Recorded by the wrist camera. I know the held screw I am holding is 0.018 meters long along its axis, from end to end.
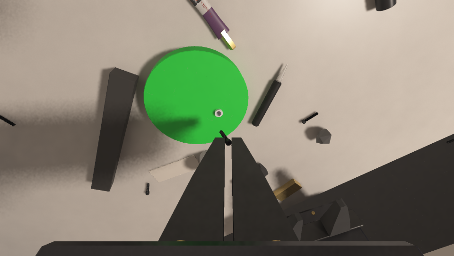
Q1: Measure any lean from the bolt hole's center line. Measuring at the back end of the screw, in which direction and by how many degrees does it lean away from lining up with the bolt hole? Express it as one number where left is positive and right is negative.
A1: -14°

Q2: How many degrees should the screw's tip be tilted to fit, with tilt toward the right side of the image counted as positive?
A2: 14°

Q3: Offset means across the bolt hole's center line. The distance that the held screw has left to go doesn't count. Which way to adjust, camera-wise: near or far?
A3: Near.

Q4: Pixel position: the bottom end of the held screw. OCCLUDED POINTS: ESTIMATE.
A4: [221, 131]

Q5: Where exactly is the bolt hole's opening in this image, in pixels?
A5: [218, 113]

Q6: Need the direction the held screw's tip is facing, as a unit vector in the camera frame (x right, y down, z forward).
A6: [-0.34, -0.45, 0.82]

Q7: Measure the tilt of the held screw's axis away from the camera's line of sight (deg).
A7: 34

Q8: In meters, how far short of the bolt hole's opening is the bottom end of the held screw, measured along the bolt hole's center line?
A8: 0.0226 m

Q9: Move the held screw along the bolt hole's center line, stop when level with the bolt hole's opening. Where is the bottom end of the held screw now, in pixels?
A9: [218, 116]

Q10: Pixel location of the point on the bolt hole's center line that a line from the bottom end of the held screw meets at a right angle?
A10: [221, 128]
